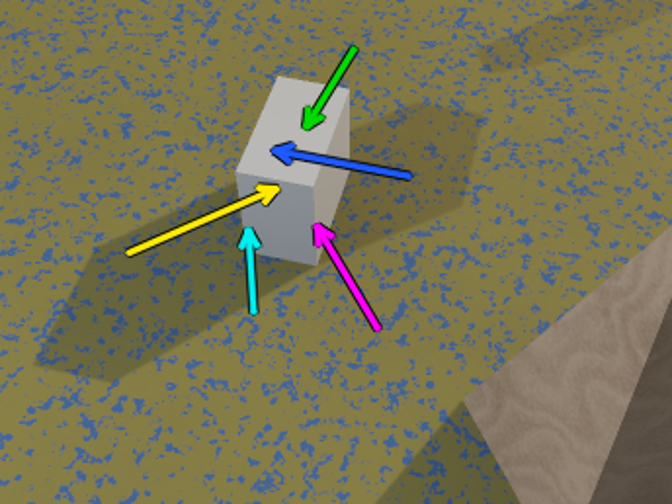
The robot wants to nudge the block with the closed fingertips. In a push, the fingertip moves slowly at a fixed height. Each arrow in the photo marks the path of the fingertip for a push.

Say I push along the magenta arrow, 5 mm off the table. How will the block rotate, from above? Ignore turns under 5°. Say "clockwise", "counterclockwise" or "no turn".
clockwise
